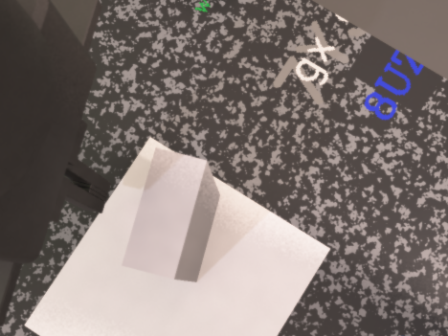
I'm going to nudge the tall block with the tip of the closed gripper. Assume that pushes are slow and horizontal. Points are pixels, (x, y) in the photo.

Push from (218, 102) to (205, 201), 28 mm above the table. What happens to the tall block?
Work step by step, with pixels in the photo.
In the photo, it goes mostly down.
The center of mass is at (179, 224). Projected to the push's height, it's at (182, 227).
The push's line passes right of the center of mass.
Pushing down, right of the center of mass, turns it clockwise.
Answer: It slides, and turns clockwise by about 5° (seen from above).
